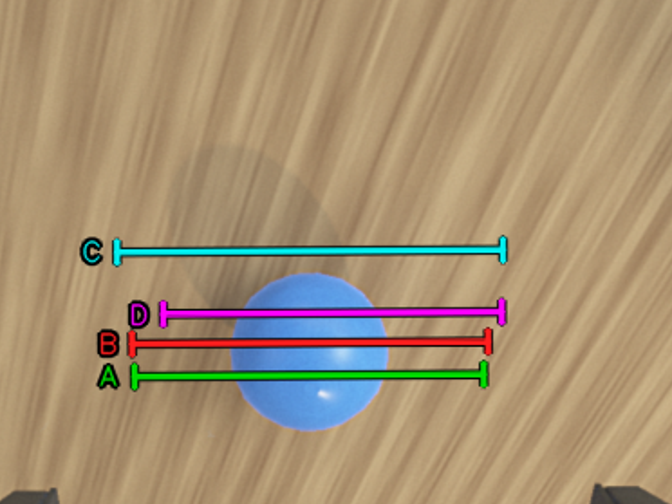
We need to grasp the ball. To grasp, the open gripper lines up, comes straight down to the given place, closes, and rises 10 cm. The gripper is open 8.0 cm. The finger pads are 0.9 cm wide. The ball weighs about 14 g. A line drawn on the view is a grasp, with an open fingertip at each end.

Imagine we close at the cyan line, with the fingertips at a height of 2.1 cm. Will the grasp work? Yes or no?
No
